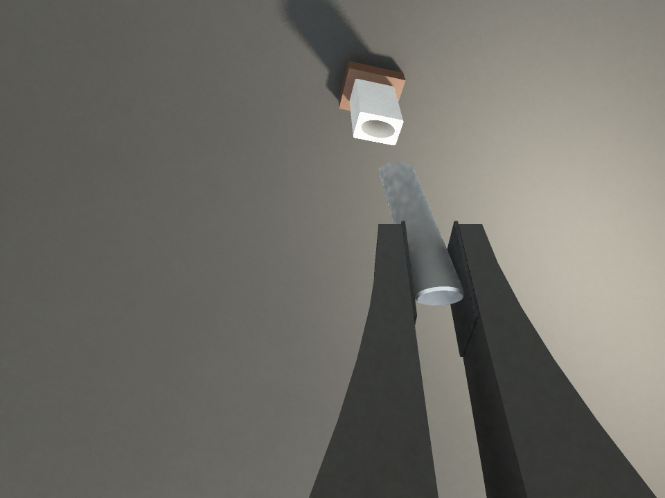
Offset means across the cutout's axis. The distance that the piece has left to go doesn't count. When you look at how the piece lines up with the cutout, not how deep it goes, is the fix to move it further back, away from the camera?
No
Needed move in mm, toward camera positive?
2 mm
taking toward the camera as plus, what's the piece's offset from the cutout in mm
-2 mm
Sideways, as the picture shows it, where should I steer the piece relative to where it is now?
Further left
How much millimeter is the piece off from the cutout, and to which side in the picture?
3 mm to the right
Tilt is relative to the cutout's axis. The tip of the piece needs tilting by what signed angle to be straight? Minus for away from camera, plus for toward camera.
+6.1°
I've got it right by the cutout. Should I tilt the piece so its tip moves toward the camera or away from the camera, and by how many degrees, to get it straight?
Tip toward the camera, 6.1°
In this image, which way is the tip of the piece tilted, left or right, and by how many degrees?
Left, 3.1 degrees
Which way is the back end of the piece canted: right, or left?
It's canted right.
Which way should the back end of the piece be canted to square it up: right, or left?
It should be canted left.
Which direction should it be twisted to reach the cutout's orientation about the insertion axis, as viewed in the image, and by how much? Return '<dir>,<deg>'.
clockwise,13.0
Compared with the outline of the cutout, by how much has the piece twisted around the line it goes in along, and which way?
Anticlockwise, 13.0°.
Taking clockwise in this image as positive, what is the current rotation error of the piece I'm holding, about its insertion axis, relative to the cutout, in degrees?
-13.0°
